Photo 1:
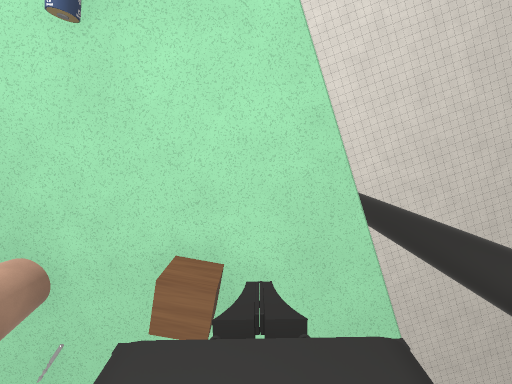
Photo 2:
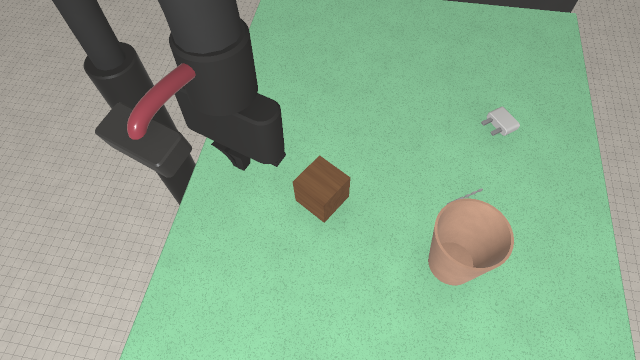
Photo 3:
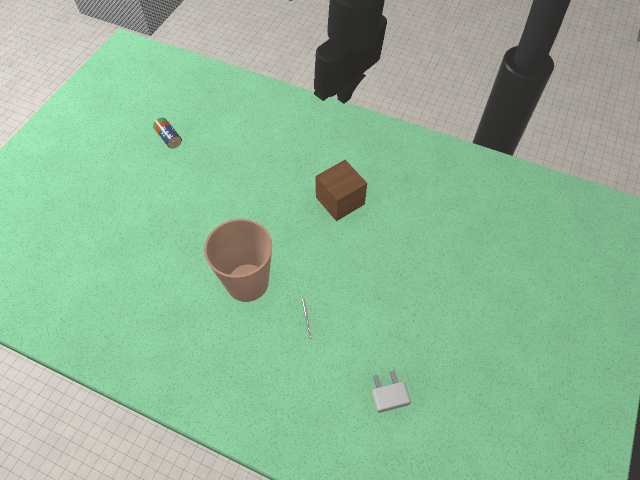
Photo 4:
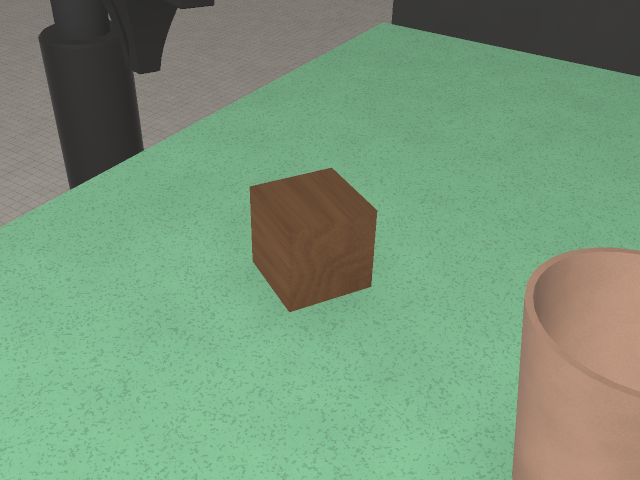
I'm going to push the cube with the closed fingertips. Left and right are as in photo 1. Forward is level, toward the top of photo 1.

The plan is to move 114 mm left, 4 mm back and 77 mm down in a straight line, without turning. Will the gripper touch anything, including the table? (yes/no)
no
